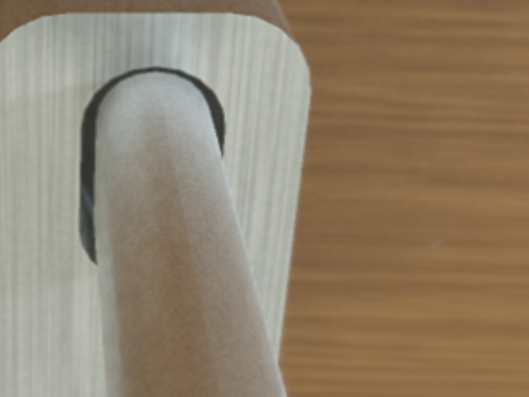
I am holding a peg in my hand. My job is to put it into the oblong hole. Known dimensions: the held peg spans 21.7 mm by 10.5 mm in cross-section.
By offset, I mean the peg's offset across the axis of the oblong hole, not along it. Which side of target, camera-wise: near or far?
Near.
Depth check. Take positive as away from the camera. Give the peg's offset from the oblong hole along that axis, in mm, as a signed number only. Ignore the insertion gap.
-1.1
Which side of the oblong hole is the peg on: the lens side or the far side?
the lens side
